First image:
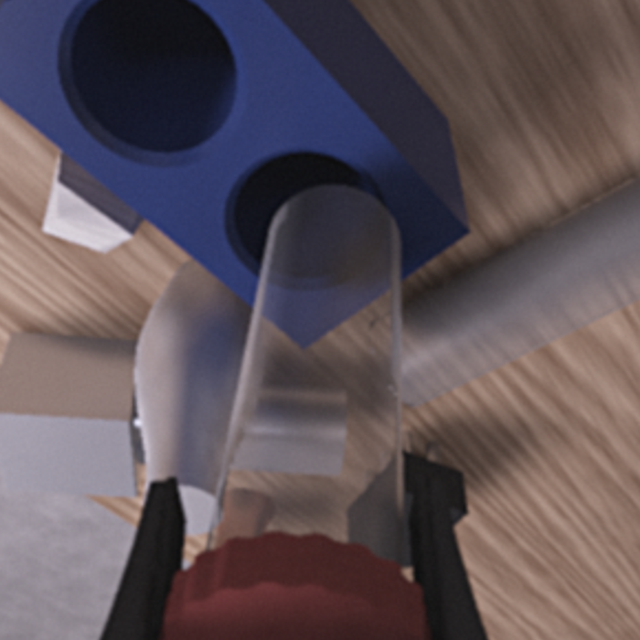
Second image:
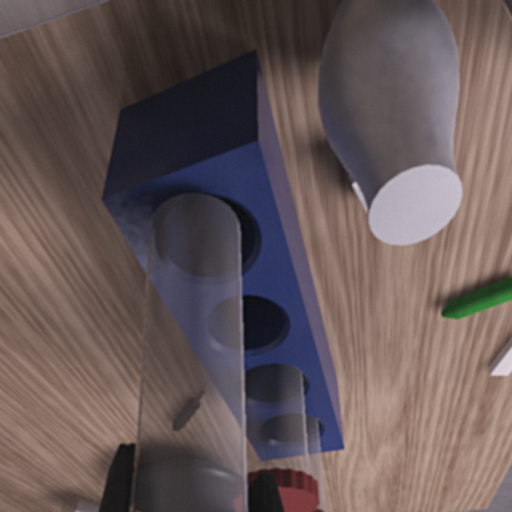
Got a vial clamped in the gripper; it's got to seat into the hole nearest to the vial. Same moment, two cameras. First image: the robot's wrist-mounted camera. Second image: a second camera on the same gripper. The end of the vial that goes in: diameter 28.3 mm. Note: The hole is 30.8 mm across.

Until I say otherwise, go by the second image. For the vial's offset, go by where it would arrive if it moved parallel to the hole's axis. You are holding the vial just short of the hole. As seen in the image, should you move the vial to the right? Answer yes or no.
Yes

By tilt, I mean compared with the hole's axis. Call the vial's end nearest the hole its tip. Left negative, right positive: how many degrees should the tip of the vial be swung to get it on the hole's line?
2°

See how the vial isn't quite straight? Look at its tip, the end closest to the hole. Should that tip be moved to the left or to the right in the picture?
Right

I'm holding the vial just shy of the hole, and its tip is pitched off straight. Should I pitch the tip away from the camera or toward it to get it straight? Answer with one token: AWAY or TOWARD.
AWAY

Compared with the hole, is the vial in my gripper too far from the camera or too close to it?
It's too close to the camera.

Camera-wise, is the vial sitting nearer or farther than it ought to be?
nearer

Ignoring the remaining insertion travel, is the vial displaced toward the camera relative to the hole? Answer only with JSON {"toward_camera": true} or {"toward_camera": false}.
{"toward_camera": true}
